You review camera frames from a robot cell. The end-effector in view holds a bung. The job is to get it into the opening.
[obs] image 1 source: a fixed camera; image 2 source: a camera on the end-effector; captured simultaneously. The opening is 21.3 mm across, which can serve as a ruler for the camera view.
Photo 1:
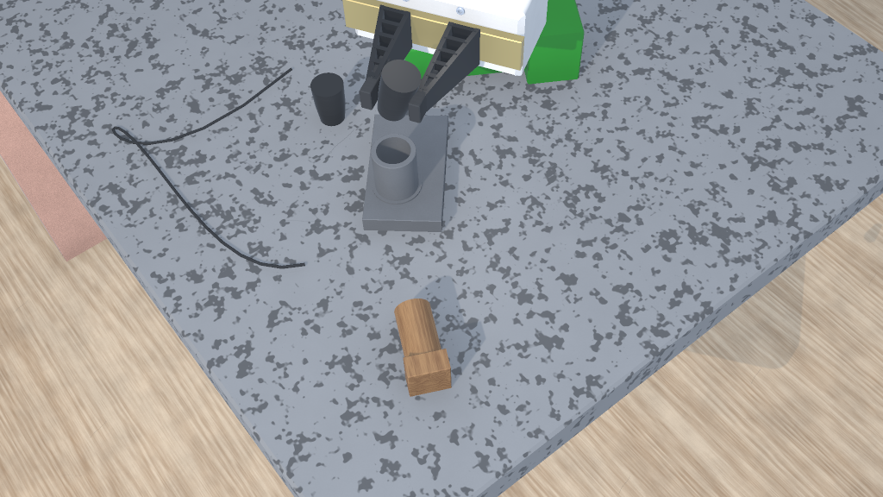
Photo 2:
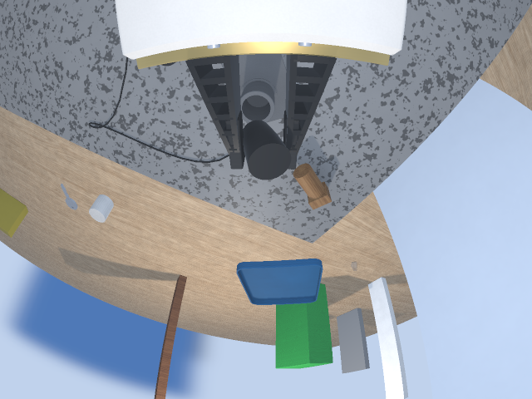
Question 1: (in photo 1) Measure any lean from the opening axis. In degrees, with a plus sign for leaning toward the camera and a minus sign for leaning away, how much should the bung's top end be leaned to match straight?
-9°
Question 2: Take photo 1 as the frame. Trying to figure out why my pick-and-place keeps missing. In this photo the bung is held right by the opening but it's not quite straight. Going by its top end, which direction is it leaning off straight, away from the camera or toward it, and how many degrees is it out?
Toward the camera, 9°
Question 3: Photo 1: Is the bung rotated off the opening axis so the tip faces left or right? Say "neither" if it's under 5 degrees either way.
left
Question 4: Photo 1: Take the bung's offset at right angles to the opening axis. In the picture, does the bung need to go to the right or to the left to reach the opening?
It needs to go to the left.
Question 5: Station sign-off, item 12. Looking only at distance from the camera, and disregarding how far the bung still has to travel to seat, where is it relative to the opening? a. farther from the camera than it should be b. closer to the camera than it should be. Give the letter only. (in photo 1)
b
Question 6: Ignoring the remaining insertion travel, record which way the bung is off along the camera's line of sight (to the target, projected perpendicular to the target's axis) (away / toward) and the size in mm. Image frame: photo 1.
Toward, 2.0 mm
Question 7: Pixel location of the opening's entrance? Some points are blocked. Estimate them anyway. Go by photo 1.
[393, 150]
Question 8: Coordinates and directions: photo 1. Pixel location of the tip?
[392, 108]
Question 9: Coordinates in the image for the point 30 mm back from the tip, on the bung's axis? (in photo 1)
[401, 77]
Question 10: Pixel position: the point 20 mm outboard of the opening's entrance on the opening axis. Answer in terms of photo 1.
[391, 128]
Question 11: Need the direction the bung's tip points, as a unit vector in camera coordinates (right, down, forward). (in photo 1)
[-0.21, 0.44, 0.87]
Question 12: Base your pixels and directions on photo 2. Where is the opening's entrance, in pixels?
[256, 108]
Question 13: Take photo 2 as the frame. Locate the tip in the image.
[256, 132]
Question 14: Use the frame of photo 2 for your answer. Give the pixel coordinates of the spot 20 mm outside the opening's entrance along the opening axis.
[254, 118]
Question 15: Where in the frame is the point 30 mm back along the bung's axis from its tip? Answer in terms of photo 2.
[269, 161]
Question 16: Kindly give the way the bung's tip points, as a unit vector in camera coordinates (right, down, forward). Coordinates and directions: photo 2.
[-0.25, -0.69, 0.68]
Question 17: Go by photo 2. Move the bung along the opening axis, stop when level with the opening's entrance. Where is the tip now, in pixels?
[259, 109]
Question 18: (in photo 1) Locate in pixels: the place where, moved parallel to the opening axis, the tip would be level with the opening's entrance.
[396, 152]
